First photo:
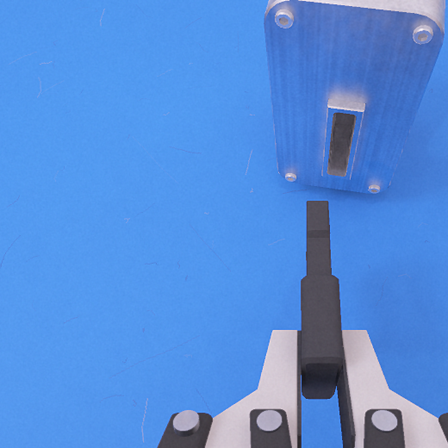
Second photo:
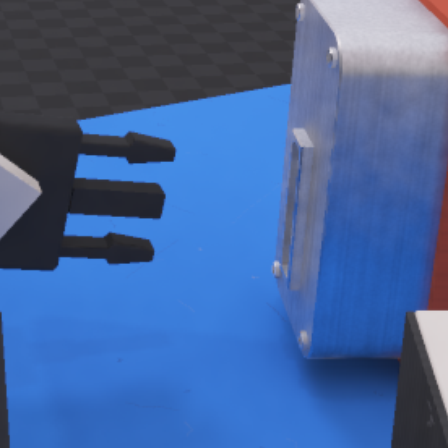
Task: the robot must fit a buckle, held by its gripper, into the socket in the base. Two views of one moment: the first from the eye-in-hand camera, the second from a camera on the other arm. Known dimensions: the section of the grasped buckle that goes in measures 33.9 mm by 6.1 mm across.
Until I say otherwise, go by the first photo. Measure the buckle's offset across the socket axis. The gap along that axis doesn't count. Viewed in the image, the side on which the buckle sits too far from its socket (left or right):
Left
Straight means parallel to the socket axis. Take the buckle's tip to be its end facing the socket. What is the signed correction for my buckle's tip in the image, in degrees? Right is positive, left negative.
9.1°
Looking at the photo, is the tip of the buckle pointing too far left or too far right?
It's pointing too far left.
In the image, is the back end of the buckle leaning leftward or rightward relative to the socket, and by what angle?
Rightward, 9.1°
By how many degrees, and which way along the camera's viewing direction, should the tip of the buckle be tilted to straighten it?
8.8° toward the camera
